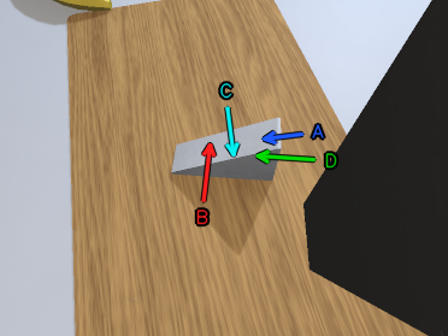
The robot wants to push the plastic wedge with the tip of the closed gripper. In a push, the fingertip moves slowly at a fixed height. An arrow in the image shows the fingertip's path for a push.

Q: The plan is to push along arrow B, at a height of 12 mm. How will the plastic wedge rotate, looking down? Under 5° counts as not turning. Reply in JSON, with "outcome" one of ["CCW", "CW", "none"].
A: {"outcome": "CW"}
